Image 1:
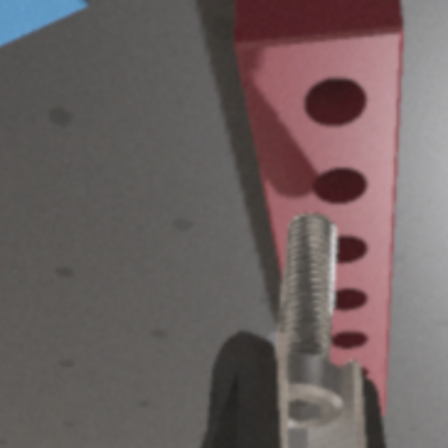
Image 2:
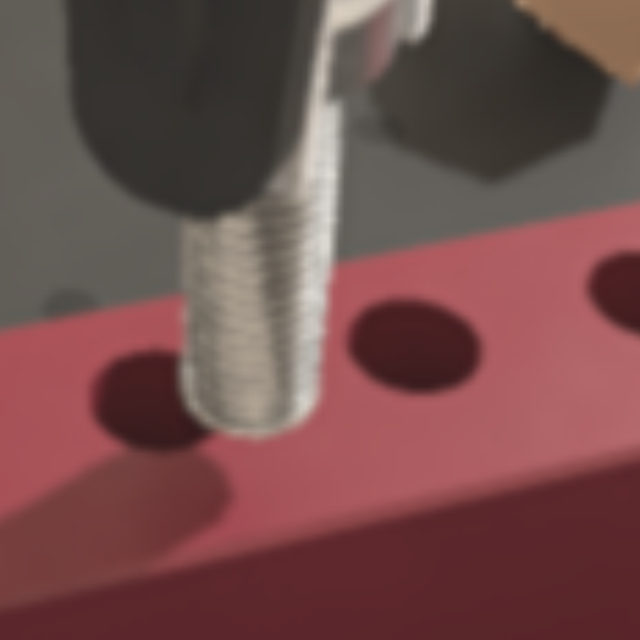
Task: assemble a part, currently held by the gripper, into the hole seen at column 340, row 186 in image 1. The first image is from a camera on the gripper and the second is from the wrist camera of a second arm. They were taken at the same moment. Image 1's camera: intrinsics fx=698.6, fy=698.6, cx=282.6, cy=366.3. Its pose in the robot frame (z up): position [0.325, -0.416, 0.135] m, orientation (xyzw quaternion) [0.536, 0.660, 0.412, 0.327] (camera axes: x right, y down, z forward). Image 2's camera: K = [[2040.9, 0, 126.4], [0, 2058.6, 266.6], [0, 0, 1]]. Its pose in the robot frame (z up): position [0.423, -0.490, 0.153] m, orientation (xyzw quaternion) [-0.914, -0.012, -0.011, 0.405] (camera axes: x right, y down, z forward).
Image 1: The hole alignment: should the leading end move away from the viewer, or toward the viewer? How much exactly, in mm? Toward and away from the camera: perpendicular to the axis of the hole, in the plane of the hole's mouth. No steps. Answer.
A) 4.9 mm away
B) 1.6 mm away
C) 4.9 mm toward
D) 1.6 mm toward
C
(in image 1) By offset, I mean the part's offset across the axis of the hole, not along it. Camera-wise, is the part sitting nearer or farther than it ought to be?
farther
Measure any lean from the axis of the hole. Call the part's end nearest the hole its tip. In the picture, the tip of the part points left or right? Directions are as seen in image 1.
right
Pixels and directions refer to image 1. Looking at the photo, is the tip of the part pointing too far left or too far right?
It's pointing too far right.
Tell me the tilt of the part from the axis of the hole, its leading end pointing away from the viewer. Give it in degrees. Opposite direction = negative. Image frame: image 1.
4.0
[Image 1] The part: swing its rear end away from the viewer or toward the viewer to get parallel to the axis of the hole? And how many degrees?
away, 4.0°
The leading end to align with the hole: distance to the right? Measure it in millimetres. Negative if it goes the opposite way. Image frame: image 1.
5.9
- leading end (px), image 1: (312, 228)
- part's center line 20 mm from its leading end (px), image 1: (306, 309)
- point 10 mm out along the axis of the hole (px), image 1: (342, 227)
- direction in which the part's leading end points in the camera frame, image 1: [0.08, -0.86, 0.50]
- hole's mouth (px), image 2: (158, 399)
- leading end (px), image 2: (250, 386)
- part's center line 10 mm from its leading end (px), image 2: (254, 294)
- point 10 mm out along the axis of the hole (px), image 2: (164, 302)
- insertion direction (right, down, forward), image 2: [-0.03, 0.74, 0.67]
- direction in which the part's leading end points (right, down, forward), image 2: [0.01, 0.67, 0.74]
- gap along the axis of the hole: 5.9 mm
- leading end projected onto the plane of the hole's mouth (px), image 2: (244, 443)
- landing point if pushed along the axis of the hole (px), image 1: (311, 204)
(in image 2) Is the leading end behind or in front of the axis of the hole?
in front
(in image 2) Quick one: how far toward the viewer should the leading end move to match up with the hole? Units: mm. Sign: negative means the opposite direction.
-3.7
